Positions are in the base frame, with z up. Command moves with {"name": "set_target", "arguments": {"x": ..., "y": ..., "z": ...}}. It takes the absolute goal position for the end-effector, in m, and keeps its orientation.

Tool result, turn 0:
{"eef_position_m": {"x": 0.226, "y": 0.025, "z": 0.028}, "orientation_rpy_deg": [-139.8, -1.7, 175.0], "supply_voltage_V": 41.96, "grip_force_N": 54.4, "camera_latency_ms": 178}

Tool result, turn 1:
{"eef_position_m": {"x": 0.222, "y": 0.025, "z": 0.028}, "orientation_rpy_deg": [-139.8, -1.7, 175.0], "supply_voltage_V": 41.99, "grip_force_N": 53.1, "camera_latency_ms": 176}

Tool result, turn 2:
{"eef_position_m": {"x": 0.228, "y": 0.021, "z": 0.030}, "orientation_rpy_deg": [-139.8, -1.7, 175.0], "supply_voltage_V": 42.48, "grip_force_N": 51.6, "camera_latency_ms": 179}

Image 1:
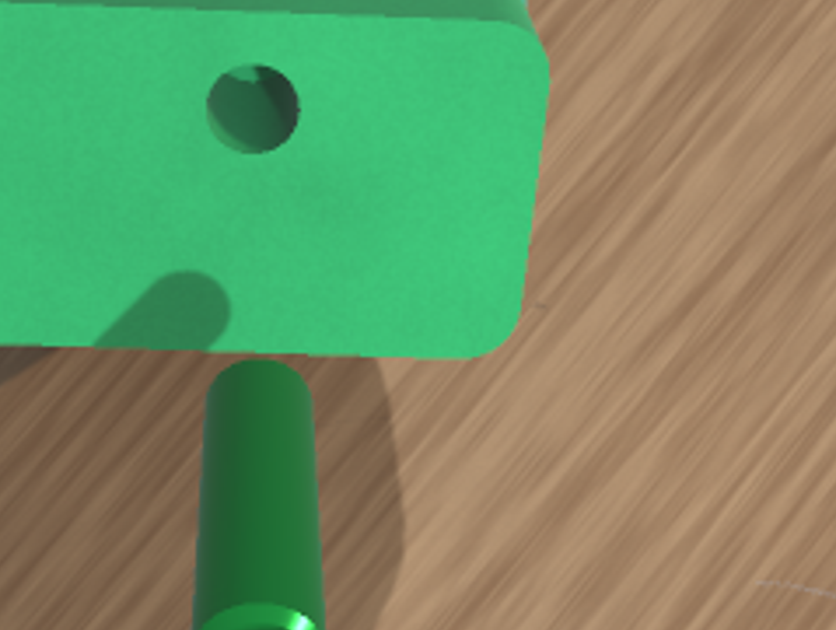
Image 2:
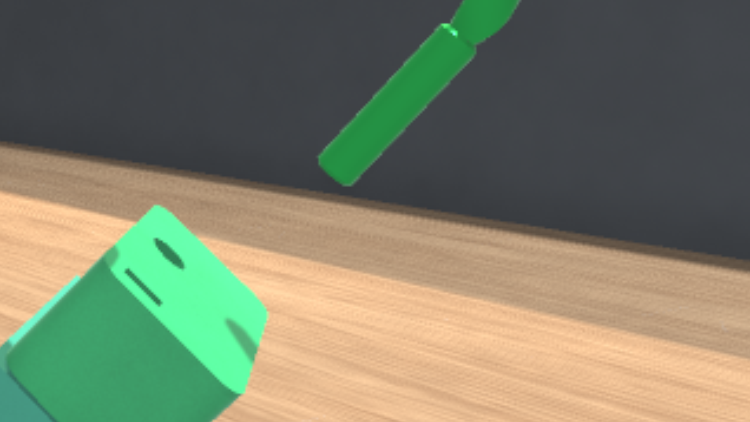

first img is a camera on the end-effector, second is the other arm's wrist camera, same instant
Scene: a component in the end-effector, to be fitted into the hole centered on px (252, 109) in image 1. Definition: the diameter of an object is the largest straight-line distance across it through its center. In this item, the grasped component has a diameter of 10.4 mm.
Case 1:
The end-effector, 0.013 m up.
{"name": "set_target", "arguments": {"x": 0.228, "y": 0.021, "z": 0.043}}
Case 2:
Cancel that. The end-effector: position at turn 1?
{"x": 0.222, "y": 0.025, "z": 0.028}
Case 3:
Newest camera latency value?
179 ms
